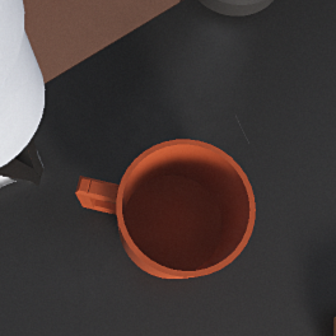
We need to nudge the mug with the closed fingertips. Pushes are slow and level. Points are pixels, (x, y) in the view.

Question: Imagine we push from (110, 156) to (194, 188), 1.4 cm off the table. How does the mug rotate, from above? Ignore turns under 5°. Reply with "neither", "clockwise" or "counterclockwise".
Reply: clockwise
